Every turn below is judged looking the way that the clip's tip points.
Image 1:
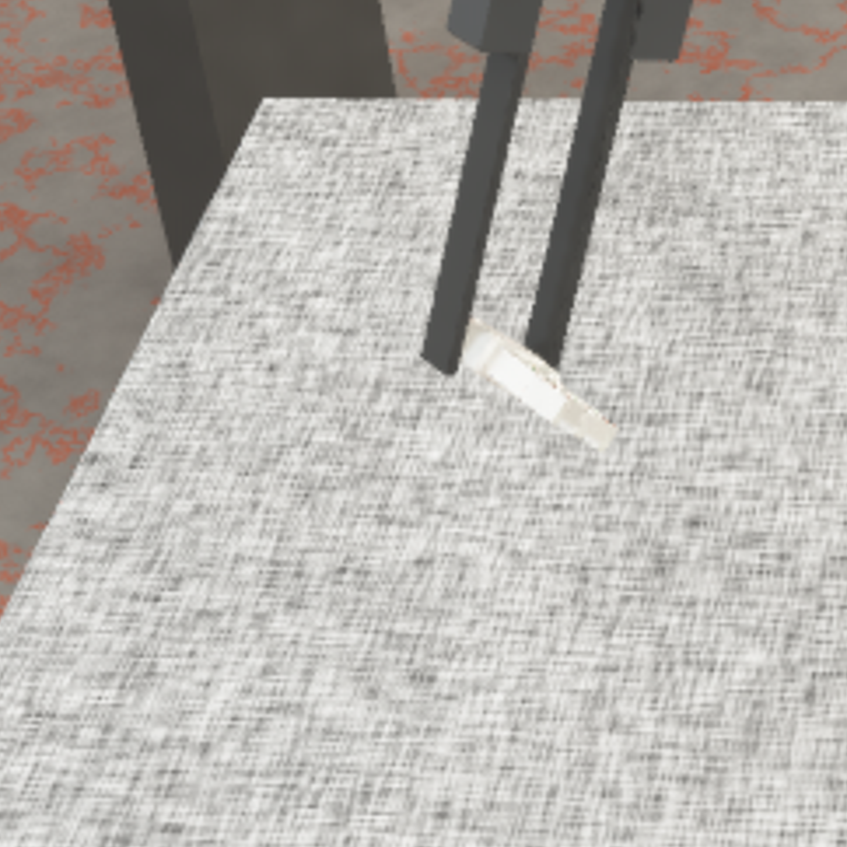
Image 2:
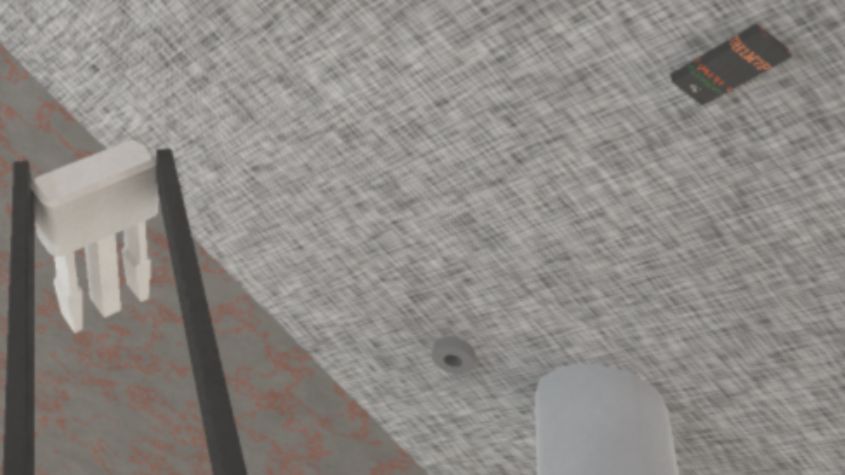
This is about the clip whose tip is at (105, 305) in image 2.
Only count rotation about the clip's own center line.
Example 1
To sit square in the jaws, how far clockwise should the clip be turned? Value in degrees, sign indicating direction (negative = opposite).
25.3
